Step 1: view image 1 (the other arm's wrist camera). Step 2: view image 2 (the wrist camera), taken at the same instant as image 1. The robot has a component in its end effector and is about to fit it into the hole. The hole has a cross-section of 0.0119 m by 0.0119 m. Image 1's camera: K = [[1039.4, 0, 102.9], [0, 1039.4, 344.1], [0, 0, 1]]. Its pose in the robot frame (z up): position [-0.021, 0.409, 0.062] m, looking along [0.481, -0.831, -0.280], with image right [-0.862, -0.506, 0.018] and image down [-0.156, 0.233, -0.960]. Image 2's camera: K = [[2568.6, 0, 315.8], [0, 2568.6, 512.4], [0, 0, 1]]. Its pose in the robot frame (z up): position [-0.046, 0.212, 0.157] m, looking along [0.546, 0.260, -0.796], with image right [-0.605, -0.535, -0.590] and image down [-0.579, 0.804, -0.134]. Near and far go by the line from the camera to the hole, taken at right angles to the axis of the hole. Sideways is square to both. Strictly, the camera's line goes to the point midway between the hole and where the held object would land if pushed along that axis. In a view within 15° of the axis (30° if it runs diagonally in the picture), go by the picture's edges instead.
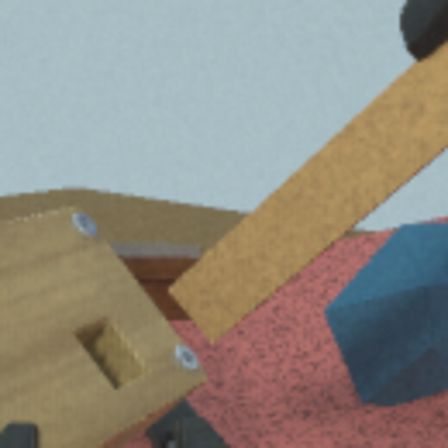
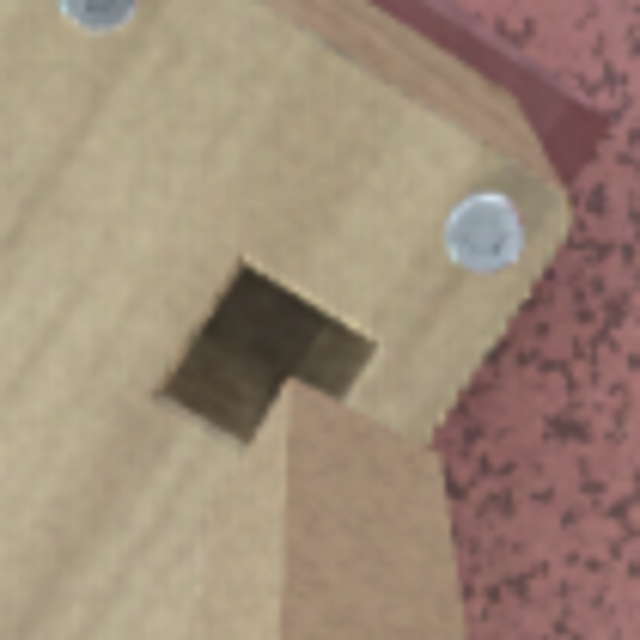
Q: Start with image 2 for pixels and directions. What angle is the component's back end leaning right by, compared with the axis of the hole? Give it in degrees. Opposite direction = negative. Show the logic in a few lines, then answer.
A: Tip at (324, 487)
20 mm back along its center line: (324, 594)
If it were straight, that would be at (330, 590)
The difference has a component of 6.1 px left
At about 16.7 px/mm, that's 6.1 / 16.7 = 0.4 mm
Its back end leans asin(0.4 / 20) = 1° that way, so its tip points right
So: -1

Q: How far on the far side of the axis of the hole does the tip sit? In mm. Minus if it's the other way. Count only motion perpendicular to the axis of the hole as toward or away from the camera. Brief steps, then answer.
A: Image 2: tip at (324, 487), hole at (270, 371)
Image 1: tip at (203, 307), hole at (113, 352)
Let g be the gap along the axis, d the offset away from image 2's camera, and s the offset to the right in image 2
s ≈ 3.6 mm
In image 2 it looks 7.8 mm out along the axis: 0.27 g + 0.96 d - 0.03 s = 7.8
In image 1 it looks 16.4 mm out along the axis: 0.84 g - 0.49 d + 0.23 s = 16.4
Solving: g = 20.1 mm, d = 2.6 mm
So: 2.6

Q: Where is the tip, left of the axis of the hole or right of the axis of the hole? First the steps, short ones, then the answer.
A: Tip at (324, 487), hole at (270, 371)
Gap along the axis ≈ 20.0 mm
Pushed straight in, it lands at (318, 404)
Its miss has a component of 47.7 px right
Scale that way ≈ 13.43 px/mm
Offset = 47.7 / 13.43 = 3.6 mm
So: Right

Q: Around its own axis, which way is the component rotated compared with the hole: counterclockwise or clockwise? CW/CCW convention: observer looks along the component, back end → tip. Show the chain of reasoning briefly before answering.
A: Across its tip, its midline runs from (249, 448) to (398, 526)
Matched to the hole, that would run from (251, 443) to (395, 530)
So it's rolled about 4° counterclockwise
So: Counterclockwise
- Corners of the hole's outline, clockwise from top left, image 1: (76, 333), (110, 319), (148, 370), (116, 388)
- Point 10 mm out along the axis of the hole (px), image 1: (149, 320)
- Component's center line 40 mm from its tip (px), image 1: (386, 146)
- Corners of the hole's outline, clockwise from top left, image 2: (244, 263), (380, 347), (295, 476), (160, 396)
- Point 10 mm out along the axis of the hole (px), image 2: (270, 409)
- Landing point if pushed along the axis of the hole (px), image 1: (127, 372)

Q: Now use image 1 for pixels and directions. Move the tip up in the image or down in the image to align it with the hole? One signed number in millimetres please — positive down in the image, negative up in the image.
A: -4.4

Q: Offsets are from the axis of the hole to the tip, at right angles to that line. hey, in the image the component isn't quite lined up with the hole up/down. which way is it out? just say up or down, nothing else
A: down

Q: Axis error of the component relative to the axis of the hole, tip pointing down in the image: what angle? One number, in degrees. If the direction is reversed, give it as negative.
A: 1
